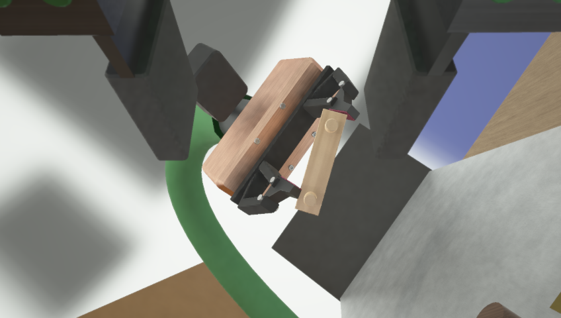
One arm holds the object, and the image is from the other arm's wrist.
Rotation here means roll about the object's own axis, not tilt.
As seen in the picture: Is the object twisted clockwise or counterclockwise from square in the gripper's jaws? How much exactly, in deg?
Counterclockwise, 19.2°
